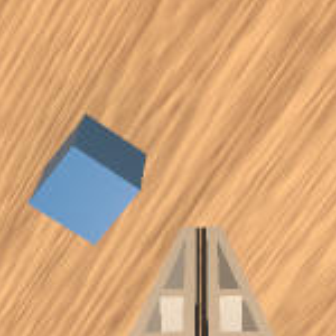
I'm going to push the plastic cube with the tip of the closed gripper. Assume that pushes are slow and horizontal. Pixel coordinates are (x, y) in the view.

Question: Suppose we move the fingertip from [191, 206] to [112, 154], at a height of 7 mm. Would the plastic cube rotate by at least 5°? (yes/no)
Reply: yes
